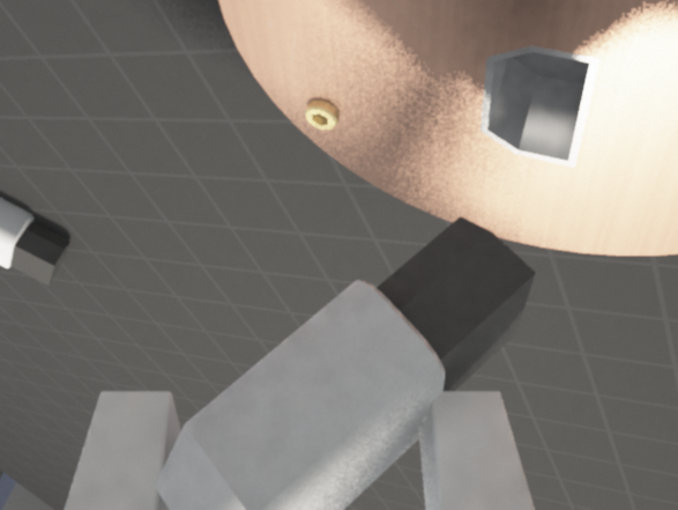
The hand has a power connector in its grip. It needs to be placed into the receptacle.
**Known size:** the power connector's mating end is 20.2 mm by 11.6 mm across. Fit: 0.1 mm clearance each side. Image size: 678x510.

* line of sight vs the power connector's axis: 70°
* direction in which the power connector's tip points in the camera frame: [0.77, -0.56, 0.31]
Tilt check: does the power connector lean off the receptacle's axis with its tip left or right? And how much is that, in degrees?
right, 31°
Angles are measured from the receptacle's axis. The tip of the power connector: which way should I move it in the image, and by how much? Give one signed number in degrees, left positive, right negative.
31°
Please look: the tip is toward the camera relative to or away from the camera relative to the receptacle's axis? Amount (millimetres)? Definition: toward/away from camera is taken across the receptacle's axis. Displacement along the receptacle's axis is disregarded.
away, 6.3 mm
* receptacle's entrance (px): x=534, y=105
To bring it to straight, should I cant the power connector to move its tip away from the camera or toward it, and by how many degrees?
Tip away from the camera, 7°
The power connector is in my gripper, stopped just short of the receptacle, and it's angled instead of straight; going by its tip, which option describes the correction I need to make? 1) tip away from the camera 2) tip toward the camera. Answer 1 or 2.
1
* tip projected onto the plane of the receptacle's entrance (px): x=526, y=134
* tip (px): x=491, y=271
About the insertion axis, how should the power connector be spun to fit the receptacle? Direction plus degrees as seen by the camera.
CCW 4°
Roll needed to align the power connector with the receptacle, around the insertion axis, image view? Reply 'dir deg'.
ccw 4
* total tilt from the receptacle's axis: 31°
